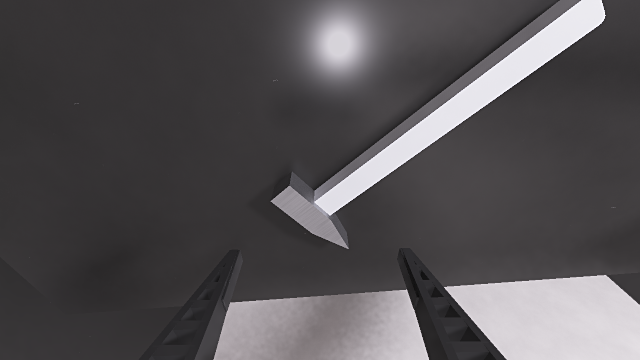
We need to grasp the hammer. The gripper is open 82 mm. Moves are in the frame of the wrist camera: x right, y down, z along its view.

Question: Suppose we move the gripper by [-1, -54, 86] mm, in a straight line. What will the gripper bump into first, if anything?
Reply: The hammer

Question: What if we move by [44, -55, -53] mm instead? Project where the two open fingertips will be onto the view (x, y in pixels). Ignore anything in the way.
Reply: [329, 132] and [587, 130]

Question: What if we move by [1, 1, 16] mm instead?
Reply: [252, 248] and [391, 247]

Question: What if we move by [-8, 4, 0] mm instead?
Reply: [226, 262] and [383, 260]

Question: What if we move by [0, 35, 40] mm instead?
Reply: [259, 288] and [380, 287]
